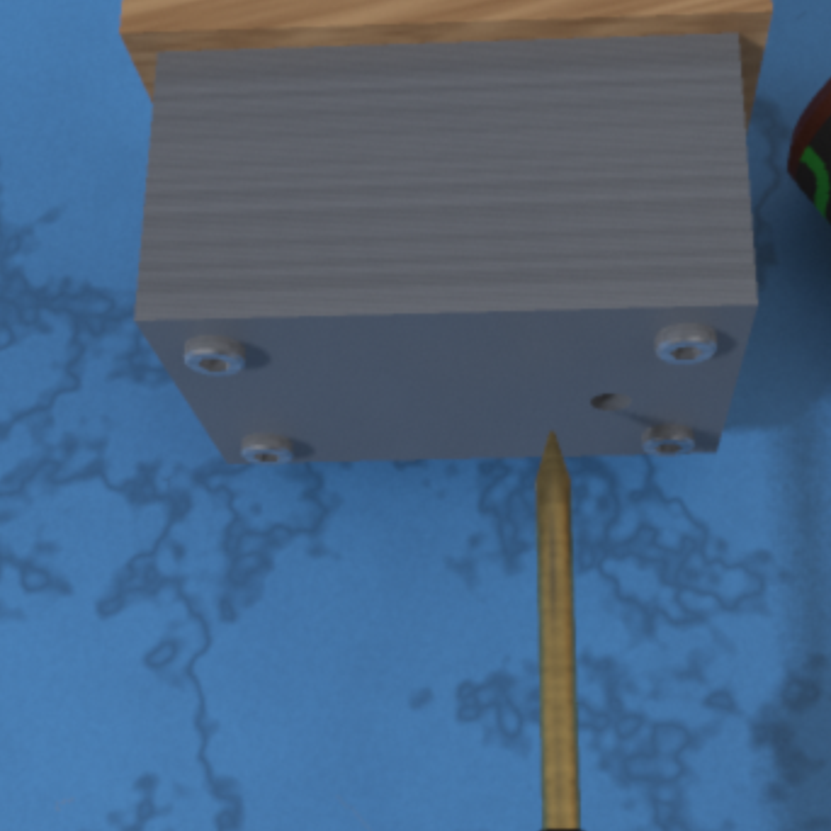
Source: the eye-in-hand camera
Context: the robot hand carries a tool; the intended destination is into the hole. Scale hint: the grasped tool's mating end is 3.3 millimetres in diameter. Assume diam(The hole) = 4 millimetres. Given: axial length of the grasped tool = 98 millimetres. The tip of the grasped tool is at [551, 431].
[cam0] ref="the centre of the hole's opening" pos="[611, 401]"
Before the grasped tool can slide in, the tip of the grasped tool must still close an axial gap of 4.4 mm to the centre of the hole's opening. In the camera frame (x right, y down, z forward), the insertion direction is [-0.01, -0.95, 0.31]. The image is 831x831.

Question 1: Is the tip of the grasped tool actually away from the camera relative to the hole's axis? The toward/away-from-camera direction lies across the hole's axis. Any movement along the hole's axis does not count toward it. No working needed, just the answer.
no
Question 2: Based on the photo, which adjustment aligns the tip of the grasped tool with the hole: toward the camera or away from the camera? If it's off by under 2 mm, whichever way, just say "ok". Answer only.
away
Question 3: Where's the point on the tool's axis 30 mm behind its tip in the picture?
[559, 755]
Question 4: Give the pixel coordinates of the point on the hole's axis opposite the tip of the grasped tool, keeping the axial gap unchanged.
[612, 444]
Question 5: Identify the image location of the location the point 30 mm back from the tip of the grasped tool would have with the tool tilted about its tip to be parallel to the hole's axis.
[557, 754]
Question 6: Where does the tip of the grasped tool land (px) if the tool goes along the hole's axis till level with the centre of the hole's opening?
[551, 387]
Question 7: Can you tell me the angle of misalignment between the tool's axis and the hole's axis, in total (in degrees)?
0°
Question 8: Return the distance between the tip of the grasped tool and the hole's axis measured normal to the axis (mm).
7 mm
